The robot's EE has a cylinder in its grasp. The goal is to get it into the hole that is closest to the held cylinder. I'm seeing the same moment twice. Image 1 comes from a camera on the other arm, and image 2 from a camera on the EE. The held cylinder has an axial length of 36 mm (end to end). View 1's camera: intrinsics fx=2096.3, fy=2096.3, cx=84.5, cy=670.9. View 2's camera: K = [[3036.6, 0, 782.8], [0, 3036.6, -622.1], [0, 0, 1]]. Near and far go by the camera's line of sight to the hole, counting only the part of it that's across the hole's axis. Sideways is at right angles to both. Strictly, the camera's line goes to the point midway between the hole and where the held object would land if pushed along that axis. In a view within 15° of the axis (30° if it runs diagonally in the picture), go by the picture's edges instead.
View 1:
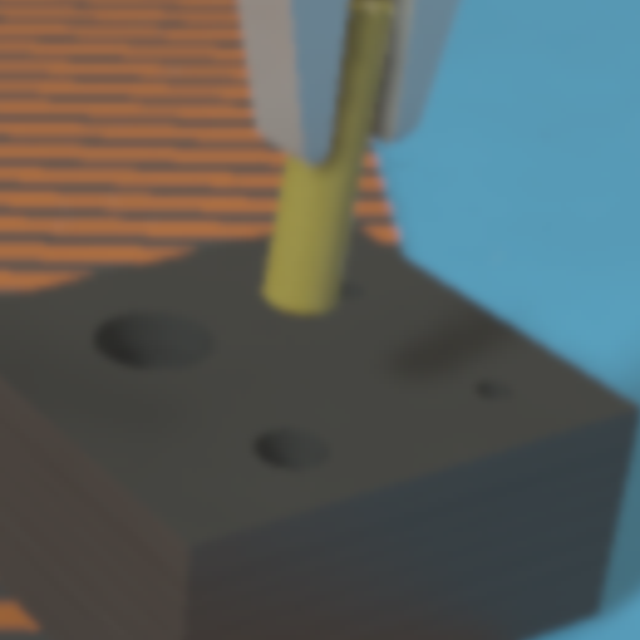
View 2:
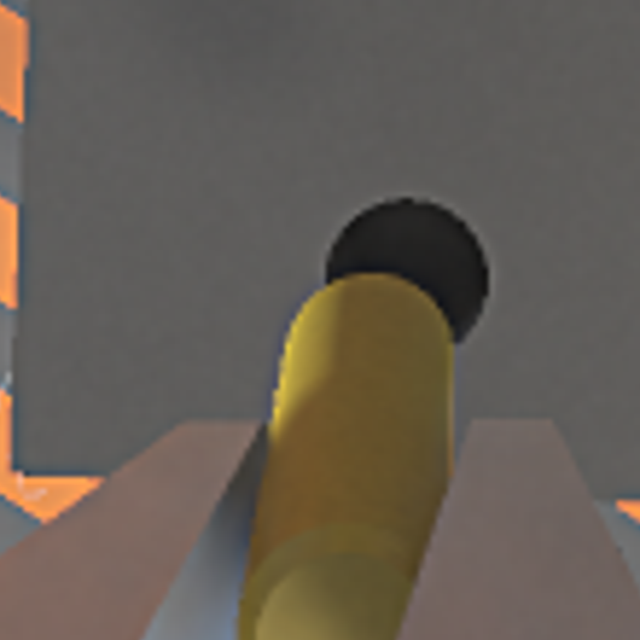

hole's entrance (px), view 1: (291,449)
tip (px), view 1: (298,304)
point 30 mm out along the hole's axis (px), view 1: (315,215)
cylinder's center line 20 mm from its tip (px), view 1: (329,135)
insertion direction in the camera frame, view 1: [-0.03, 0.80, 0.60]
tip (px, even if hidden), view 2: (369,351)
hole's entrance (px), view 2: (406,280)
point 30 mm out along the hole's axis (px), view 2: (325,472)
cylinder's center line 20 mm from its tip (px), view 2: (356,493)
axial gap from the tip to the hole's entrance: 18.2 mm
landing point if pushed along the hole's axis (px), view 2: (414,248)
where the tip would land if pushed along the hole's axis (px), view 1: (285,441)
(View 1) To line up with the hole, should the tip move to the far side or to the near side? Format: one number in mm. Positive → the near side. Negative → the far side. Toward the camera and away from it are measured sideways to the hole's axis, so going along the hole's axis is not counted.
1.7
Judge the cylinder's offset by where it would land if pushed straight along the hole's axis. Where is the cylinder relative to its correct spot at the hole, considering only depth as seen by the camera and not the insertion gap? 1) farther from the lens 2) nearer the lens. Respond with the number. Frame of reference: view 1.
1
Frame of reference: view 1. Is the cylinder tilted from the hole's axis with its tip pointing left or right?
left
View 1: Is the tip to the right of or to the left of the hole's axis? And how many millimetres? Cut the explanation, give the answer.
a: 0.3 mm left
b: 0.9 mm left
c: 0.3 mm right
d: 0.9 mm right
b
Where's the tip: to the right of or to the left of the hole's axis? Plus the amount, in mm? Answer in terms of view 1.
left, 0.9 mm
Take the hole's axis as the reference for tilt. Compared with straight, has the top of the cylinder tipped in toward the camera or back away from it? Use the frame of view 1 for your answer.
It has tipped 4 degrees back away from the camera.
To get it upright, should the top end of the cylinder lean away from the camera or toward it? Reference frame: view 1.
toward
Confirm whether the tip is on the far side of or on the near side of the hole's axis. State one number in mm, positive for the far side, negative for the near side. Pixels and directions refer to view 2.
-1.9
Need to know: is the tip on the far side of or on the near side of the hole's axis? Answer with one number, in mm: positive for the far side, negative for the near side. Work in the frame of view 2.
-1.9
